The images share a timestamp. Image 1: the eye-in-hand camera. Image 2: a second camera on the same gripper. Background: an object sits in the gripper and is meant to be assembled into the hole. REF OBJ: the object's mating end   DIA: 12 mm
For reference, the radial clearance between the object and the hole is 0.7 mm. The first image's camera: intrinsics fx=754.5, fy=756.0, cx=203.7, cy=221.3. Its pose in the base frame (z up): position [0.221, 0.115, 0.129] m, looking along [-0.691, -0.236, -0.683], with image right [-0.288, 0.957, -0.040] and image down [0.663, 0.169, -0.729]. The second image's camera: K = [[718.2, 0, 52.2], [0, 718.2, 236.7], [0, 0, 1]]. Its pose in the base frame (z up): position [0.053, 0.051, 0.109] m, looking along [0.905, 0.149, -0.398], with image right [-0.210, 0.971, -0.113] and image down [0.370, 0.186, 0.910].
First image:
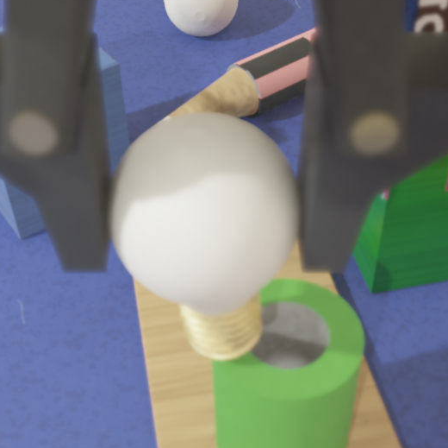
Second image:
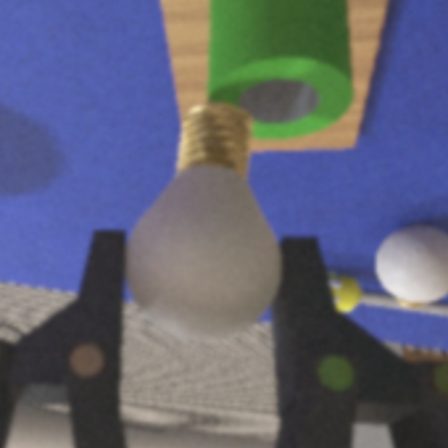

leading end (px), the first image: (223, 328)
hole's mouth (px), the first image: (286, 334)
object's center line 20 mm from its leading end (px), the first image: (209, 243)
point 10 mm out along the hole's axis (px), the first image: (288, 291)
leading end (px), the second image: (218, 118)
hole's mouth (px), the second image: (278, 102)
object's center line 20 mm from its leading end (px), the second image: (205, 226)
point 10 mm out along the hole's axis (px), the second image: (279, 152)
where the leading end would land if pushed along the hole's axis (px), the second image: (219, 103)
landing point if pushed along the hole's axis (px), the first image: (224, 341)

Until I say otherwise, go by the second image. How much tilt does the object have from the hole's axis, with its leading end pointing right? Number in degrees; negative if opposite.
4.9

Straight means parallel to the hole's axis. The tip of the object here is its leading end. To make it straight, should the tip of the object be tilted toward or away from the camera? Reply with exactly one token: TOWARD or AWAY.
AWAY

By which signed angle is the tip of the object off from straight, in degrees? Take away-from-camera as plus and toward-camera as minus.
-3.8°
